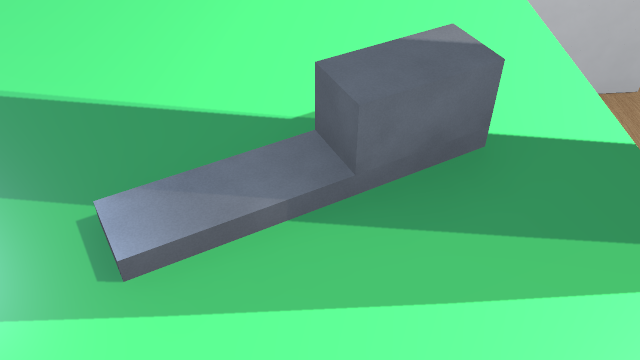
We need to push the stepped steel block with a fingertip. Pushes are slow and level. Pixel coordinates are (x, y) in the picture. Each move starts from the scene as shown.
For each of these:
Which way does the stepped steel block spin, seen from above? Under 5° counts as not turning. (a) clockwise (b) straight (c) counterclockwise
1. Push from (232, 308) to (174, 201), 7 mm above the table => a
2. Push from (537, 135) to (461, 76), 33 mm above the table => c
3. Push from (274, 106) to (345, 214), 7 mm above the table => c
